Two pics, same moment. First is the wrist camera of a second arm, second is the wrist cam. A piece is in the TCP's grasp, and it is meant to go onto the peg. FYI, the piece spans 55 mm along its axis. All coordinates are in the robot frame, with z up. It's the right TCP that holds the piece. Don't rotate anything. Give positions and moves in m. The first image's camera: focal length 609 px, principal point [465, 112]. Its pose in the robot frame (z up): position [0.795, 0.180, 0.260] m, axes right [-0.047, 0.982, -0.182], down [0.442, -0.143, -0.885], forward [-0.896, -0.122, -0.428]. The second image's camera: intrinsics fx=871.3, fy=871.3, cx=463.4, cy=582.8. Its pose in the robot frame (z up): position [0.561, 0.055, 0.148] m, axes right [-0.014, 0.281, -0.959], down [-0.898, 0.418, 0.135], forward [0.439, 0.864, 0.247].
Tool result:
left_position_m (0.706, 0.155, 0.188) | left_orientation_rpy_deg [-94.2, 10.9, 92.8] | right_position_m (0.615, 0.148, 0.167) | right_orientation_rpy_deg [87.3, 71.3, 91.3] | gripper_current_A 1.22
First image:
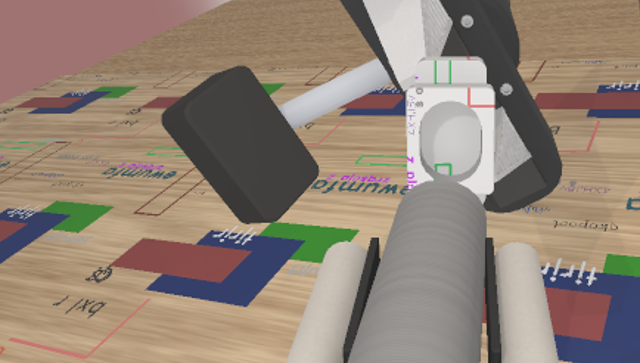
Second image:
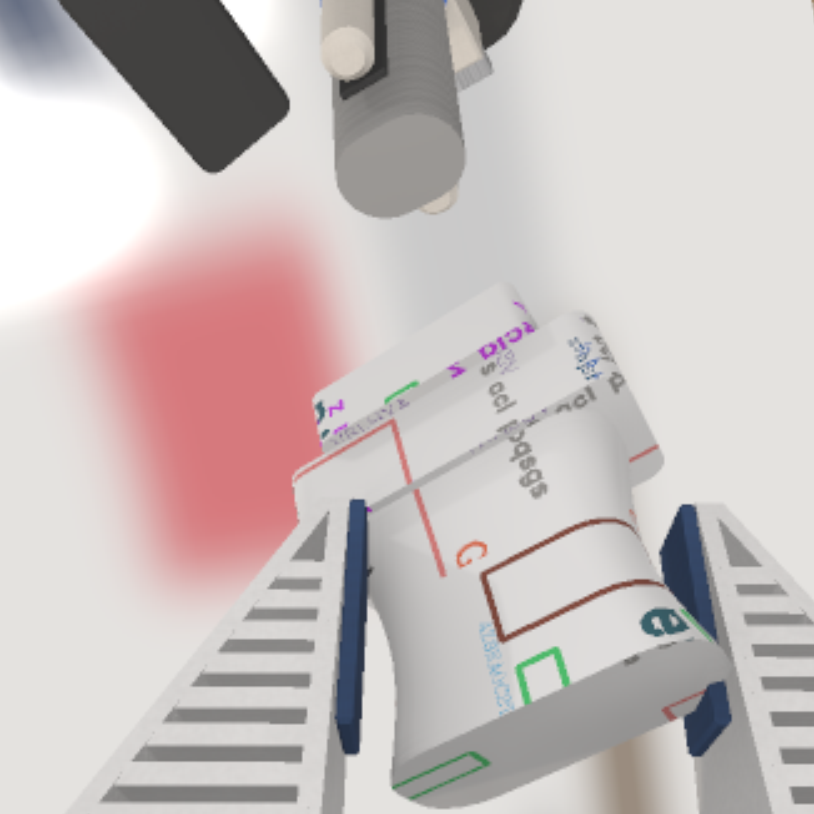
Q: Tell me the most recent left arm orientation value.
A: [-94.2, 10.9, 92.8]
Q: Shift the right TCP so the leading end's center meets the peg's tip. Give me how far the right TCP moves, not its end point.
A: (0.056, 0.004, 0.010)
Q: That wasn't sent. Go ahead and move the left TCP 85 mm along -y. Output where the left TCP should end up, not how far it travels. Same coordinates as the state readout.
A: (0.706, 0.070, 0.188)
